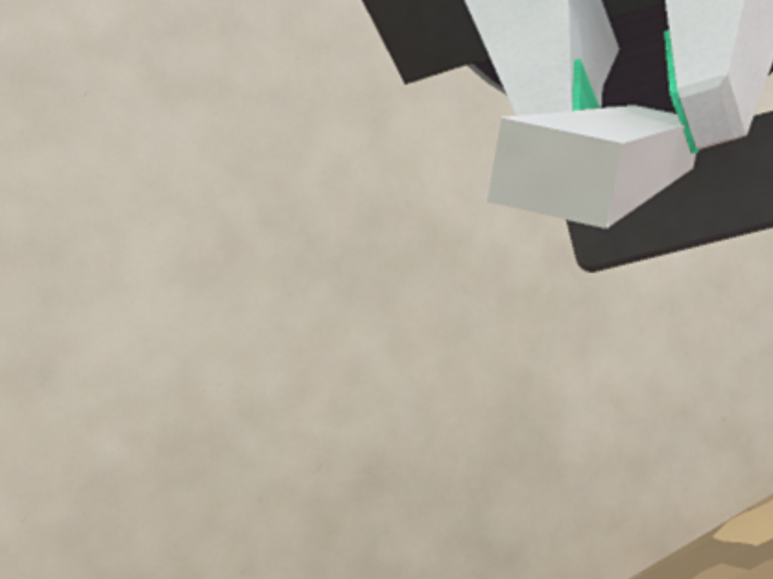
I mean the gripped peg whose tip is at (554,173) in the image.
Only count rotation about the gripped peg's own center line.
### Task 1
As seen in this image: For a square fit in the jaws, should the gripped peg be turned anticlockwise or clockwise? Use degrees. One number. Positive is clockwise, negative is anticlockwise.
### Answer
-27.6
